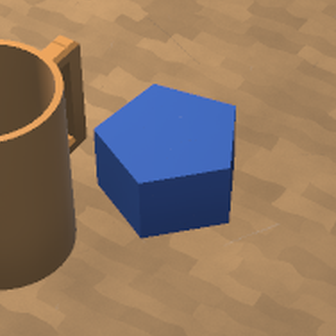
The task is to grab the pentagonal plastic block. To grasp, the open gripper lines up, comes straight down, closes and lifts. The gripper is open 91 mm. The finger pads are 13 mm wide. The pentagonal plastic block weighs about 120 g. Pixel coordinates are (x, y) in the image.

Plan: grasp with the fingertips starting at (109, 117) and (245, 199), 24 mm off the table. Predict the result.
It's held firmly, and lifts cleanly.
